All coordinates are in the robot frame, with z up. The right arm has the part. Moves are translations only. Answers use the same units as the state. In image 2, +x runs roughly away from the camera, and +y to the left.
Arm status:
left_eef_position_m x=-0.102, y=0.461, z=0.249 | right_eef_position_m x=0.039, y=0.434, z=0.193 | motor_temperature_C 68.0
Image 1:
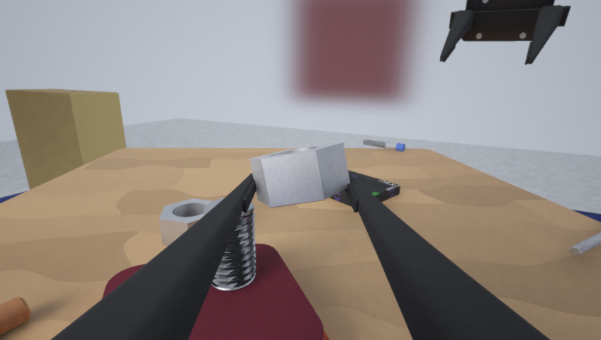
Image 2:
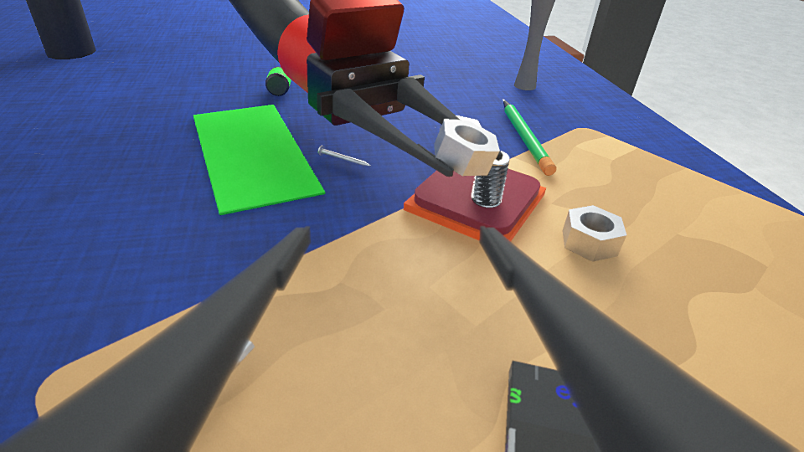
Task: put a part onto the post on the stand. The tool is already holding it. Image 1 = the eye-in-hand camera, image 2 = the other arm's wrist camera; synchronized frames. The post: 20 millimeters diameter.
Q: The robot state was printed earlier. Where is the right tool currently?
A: x=0.039, y=0.434, z=0.193

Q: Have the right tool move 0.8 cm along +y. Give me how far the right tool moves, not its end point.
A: x=0.000, y=0.008, z=0.000
